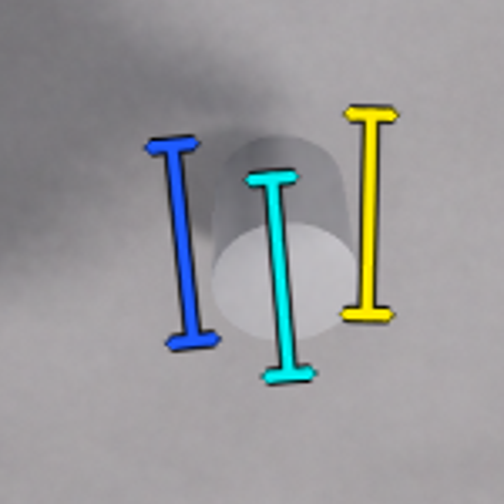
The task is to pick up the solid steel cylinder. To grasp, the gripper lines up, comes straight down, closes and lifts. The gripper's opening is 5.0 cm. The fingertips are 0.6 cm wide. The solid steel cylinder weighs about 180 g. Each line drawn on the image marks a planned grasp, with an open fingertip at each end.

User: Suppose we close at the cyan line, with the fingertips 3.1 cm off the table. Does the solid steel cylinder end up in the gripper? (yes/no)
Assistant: yes
